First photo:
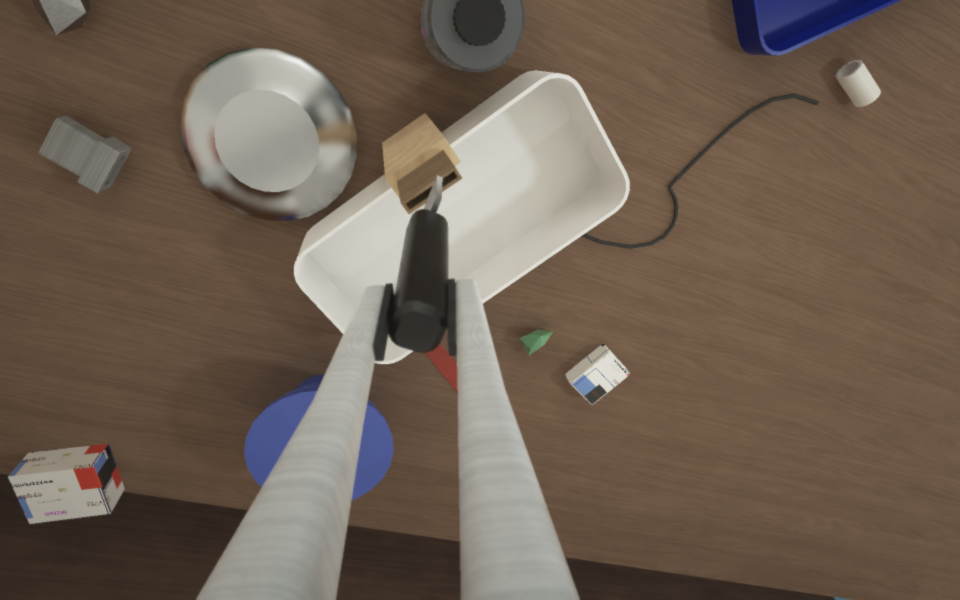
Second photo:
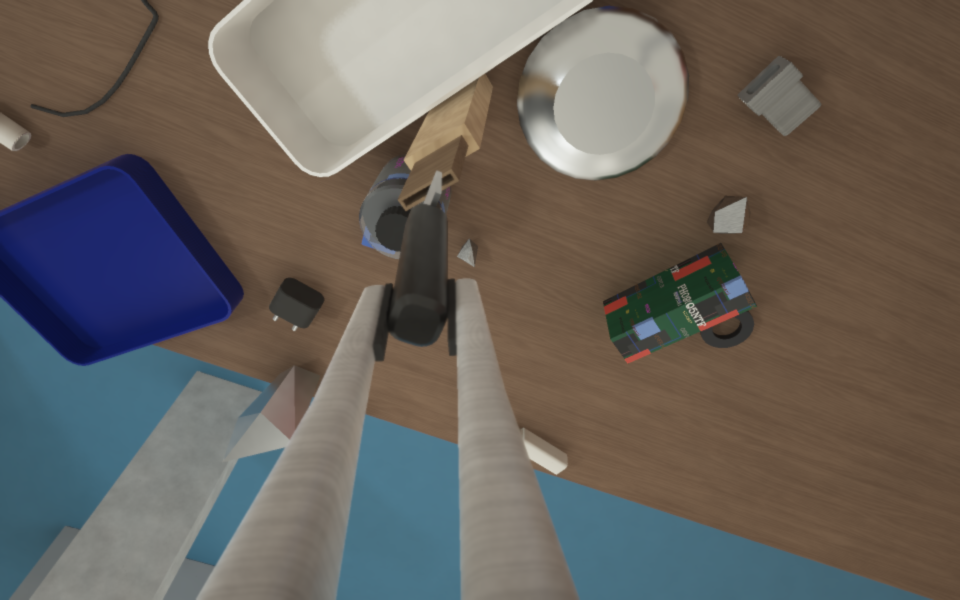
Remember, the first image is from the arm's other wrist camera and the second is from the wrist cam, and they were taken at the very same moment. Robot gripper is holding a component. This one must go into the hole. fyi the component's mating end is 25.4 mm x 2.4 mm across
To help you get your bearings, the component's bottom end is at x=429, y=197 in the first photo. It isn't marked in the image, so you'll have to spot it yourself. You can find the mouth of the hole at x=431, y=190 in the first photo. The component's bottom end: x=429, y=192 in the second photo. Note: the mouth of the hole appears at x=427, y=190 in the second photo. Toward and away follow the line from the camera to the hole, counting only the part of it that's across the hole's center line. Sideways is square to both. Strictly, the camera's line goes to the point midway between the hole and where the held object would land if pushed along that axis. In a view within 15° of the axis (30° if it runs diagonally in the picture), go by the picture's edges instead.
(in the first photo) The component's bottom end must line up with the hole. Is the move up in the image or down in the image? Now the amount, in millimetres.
up, 1.5 mm
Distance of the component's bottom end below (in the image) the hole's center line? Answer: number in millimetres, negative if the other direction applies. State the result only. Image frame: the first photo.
+1.5
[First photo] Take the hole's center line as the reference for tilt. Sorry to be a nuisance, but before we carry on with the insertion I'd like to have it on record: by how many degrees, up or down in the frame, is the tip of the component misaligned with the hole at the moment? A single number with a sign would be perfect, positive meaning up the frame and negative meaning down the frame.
+5°
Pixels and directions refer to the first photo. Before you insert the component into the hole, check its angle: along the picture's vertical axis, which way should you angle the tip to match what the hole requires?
Down
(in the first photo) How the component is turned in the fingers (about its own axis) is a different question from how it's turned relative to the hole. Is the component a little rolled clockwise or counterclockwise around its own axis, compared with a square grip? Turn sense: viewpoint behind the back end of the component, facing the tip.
clockwise
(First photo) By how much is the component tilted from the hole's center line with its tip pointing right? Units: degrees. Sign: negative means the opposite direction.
+7
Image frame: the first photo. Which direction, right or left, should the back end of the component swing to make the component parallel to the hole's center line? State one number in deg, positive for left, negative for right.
-7
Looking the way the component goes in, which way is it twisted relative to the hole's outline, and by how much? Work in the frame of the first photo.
Counterclockwise, 35°
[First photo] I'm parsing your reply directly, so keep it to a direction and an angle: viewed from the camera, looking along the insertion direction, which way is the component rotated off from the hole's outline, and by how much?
counterclockwise 35°
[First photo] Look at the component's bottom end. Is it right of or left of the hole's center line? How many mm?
left, 1.5 mm
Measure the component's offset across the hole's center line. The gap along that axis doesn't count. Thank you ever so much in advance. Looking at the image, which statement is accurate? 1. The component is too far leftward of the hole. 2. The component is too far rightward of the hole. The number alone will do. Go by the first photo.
1
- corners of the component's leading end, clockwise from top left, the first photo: x=434, y=180, x=437, y=181, x=424, y=213, x=422, y=212
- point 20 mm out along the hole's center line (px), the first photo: x=436, y=201
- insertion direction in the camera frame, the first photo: [-0.17, -0.40, 0.90]
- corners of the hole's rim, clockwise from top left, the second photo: x=402, y=200, x=450, y=173, x=454, y=179, x=406, y=206
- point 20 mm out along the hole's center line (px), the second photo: x=420, y=209
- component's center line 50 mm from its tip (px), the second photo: x=425, y=236
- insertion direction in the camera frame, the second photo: [0.07, -0.56, 0.82]
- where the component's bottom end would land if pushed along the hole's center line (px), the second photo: x=431, y=187
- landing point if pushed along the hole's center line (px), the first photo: x=428, y=194
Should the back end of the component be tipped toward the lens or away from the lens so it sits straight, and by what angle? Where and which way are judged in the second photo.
Away from the lens, 7°
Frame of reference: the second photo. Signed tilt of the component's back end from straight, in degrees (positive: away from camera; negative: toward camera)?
-7°
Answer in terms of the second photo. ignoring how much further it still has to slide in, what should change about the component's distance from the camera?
make it farther
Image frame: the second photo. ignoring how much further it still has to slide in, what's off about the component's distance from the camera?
it's too close
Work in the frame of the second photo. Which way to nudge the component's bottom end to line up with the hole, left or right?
left
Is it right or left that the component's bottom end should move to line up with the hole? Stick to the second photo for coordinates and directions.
left
